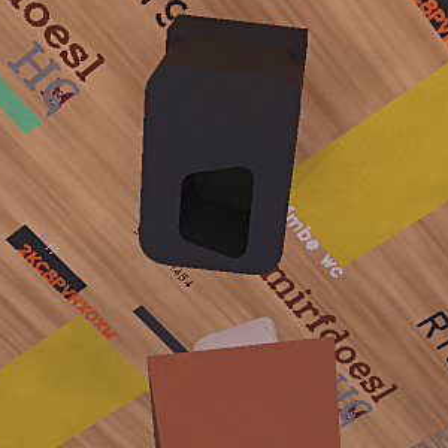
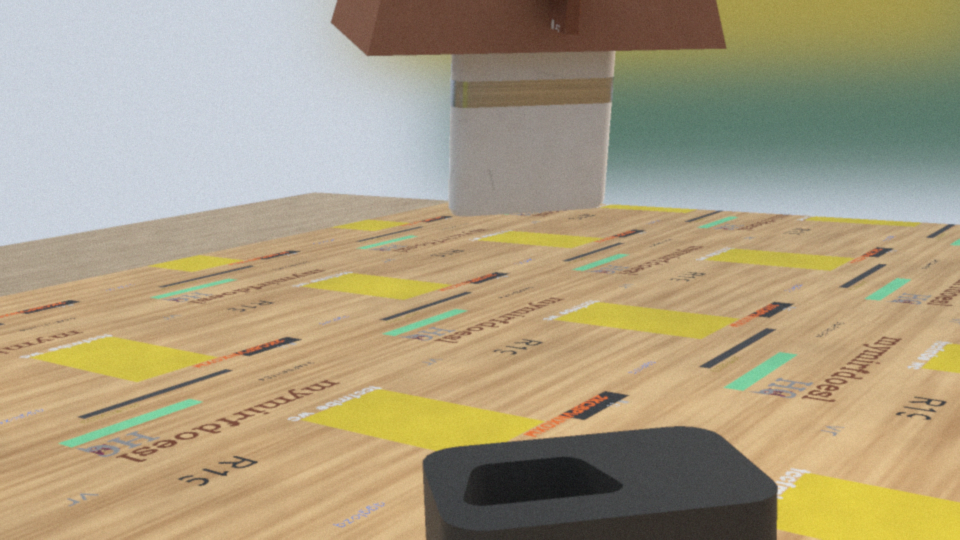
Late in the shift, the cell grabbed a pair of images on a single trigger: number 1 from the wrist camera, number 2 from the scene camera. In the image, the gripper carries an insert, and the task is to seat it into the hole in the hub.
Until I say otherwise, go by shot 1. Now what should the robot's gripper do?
Tilt the insert's rear end 10.2 deg left and 3.0 deg to the far side, pivoting on its tip. Roll it 6.7 deg clockwise, as seen from its rear end. Shift the insert 12 mm left and 4 mm to the near side. Then guide it straight in.

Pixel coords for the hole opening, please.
(215, 210)

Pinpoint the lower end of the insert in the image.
(235, 369)

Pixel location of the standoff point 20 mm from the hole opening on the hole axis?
(204, 250)

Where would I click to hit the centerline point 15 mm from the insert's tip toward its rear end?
(241, 424)

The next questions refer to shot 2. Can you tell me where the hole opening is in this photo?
(535, 478)

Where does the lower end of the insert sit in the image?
(514, 198)

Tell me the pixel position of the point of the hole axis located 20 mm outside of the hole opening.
(533, 376)

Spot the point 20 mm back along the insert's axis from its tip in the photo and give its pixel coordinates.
(520, 78)

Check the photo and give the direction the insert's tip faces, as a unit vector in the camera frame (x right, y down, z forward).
[-0.03, 0.93, 0.36]

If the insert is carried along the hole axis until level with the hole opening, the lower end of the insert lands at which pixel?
(523, 506)

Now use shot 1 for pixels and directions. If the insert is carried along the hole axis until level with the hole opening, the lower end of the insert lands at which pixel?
(255, 230)
